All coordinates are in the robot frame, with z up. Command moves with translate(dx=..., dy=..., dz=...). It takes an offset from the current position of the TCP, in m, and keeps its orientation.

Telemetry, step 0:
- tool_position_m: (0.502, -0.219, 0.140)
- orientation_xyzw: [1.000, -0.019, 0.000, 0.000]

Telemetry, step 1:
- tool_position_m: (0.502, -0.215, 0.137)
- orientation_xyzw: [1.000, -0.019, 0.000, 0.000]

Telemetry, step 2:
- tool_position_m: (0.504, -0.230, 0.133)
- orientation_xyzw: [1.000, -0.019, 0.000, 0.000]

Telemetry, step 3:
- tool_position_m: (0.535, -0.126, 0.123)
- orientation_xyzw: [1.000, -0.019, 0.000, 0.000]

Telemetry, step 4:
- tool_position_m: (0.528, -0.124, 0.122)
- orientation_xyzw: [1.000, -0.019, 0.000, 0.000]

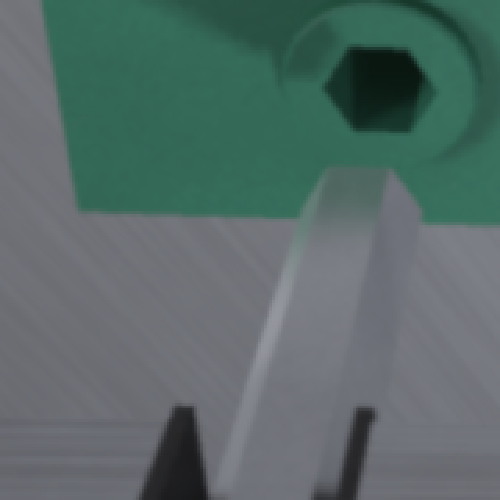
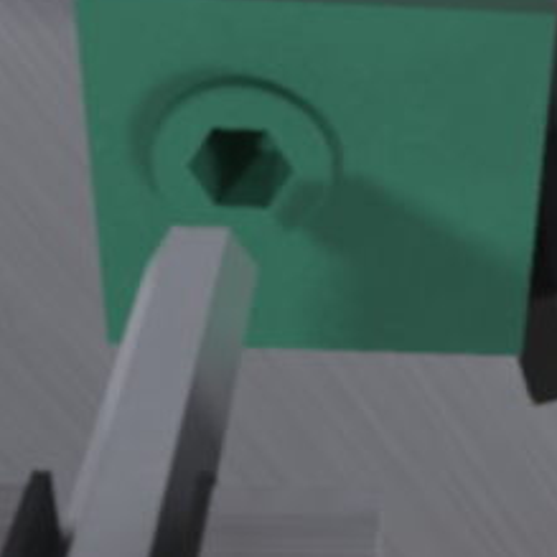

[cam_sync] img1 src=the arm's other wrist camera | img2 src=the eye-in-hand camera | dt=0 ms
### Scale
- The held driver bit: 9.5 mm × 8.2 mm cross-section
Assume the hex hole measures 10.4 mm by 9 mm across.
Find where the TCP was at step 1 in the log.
(0.502, -0.215, 0.137)

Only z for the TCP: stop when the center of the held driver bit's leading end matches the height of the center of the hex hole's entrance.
translate(dx=0.000, dy=0.000, dz=-0.017)

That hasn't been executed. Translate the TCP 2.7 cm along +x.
translate(dx=0.027, dy=0.000, dz=0.000)
